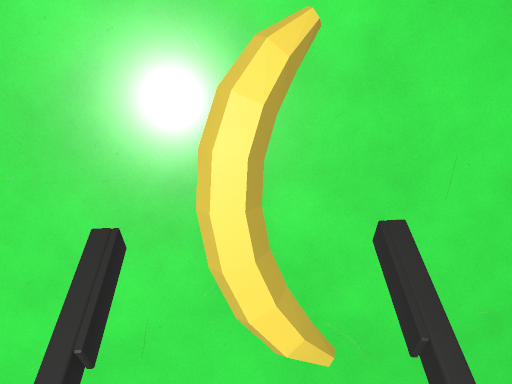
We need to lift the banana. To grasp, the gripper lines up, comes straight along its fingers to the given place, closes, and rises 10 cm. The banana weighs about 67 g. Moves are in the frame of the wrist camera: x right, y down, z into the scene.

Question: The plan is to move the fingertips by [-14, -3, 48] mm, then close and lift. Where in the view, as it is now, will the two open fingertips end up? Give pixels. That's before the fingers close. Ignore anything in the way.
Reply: [129, 218] and [311, 213]

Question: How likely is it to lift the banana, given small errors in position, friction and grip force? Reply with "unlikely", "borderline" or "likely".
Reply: likely

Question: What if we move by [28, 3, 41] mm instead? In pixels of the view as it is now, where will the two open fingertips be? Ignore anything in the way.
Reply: [221, 232] and [409, 227]

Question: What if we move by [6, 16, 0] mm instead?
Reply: [141, 287] and [392, 279]

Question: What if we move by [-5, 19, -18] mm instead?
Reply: [81, 313] and [375, 304]

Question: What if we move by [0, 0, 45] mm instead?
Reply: [158, 225] and [343, 220]
